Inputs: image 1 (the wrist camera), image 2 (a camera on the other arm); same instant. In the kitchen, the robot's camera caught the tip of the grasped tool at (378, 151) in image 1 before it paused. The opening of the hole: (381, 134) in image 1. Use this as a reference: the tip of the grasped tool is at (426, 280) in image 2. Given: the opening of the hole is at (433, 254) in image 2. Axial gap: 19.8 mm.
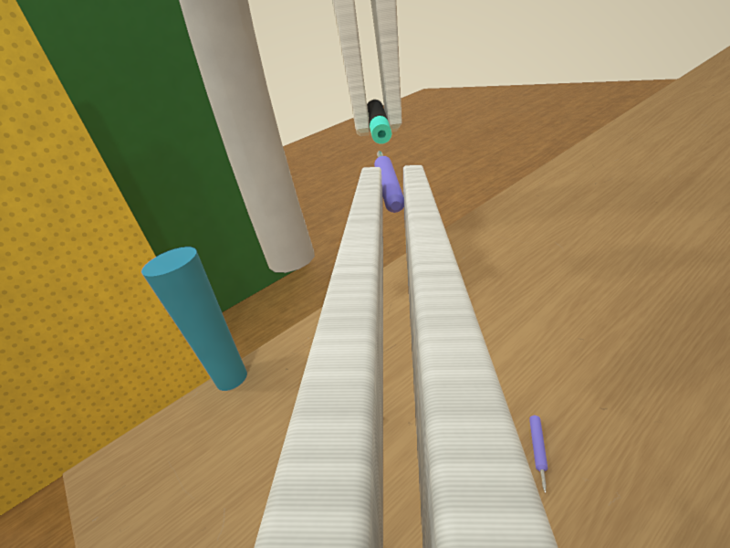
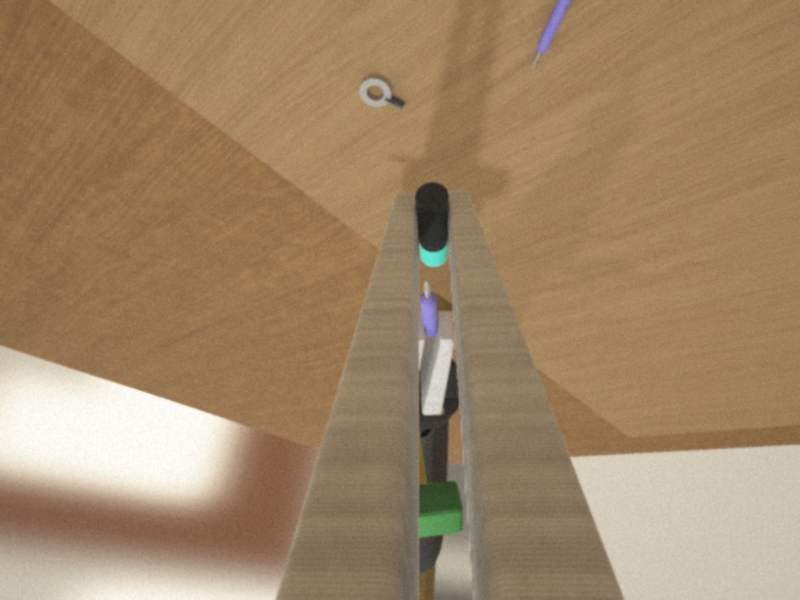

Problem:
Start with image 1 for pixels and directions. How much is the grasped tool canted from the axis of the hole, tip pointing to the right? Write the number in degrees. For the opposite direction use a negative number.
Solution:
-1

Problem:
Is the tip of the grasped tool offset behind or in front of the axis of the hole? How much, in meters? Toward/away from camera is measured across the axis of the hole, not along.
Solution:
0.0015 m in front

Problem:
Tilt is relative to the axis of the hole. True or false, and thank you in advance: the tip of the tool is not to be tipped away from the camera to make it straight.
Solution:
True

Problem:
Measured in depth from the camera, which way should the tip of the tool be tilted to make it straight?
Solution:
Toward the camera

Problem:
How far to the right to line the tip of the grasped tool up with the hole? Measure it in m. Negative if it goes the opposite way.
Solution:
0.0031

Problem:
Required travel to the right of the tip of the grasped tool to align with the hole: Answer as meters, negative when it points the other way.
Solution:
0.0031
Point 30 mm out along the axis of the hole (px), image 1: (389, 162)
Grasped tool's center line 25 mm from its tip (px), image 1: (385, 173)
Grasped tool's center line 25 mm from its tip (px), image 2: (428, 308)
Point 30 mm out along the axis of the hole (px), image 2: (435, 288)
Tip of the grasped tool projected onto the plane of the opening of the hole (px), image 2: (424, 257)
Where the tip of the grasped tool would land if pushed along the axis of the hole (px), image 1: (374, 133)
